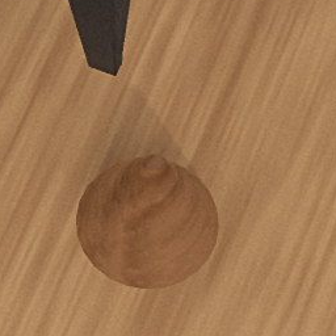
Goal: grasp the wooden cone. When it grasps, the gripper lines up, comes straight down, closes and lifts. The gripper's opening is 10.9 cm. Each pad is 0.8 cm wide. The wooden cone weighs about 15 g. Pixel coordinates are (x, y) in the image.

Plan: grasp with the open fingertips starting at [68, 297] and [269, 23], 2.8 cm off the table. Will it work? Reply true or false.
true
